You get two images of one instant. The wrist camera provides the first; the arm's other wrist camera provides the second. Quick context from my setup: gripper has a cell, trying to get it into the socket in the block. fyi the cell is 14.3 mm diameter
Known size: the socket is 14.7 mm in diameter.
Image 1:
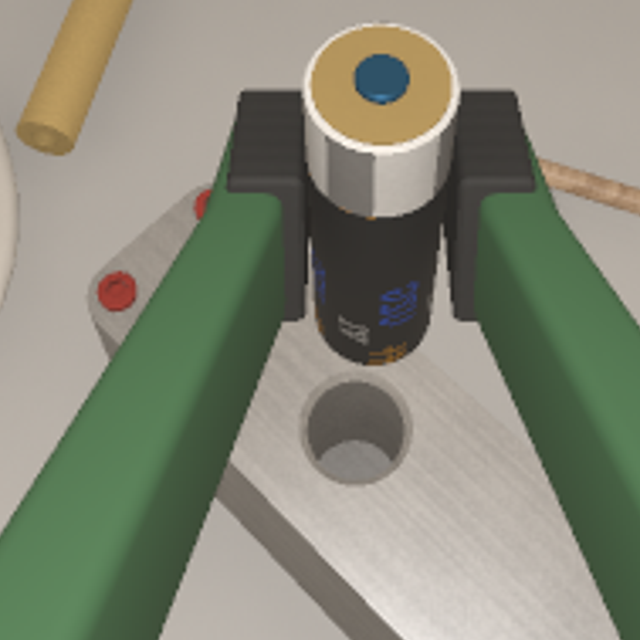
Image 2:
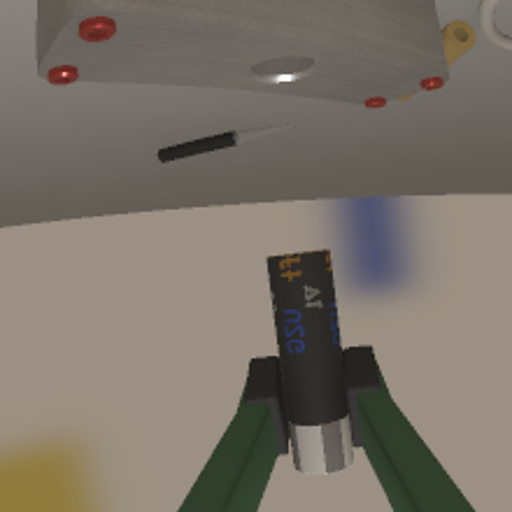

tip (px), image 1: (372, 310)
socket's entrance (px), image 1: (355, 426)
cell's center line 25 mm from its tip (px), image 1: (376, 213)
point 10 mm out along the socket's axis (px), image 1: (356, 403)
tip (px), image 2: (297, 252)
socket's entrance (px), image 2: (283, 70)
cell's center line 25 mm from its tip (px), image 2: (311, 362)
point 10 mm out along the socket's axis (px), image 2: (288, 110)
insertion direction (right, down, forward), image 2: [-0.12, -0.99, -0.09]
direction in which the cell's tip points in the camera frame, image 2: [-0.12, -0.99, -0.09]
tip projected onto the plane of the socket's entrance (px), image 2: (275, 71)
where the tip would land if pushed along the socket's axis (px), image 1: (368, 425)
